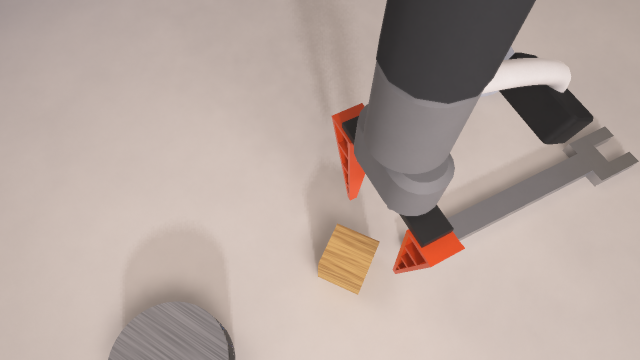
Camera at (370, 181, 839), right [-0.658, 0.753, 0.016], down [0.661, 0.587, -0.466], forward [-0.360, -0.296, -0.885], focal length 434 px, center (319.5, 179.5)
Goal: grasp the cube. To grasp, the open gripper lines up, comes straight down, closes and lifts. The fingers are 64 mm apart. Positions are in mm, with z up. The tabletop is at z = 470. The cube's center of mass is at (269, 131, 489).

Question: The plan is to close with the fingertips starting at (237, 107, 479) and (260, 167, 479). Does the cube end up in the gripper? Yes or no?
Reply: No
